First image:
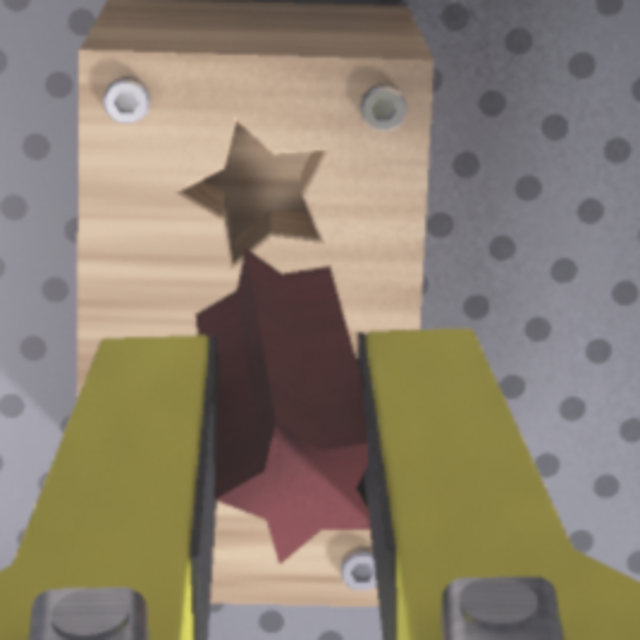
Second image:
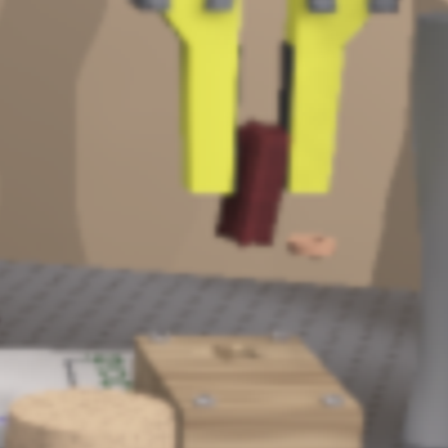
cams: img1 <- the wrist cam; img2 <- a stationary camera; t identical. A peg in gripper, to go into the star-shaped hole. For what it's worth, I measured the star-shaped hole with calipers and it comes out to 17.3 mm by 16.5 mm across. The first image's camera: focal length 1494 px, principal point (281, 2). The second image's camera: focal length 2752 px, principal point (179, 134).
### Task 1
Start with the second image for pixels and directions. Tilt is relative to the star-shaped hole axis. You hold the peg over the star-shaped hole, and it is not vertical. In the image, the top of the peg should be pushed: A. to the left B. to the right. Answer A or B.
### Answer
A
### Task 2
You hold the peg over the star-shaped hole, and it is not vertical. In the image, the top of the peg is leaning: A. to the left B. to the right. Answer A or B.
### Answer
B
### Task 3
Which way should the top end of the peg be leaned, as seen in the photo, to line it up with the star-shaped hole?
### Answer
Left
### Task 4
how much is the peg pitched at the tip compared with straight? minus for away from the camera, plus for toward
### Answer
-7°
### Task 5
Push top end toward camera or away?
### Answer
away
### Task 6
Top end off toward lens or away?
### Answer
toward
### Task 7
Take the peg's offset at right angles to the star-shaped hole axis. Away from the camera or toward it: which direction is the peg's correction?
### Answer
Away from the camera.
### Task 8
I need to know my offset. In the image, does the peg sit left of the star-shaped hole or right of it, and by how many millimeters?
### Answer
Right of it, 2 mm
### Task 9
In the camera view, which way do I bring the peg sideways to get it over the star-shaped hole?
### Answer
To the left
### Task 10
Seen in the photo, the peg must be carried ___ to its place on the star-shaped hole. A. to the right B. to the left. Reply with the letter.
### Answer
B
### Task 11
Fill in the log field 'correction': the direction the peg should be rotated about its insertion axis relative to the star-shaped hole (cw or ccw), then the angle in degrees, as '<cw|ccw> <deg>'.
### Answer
cw 3
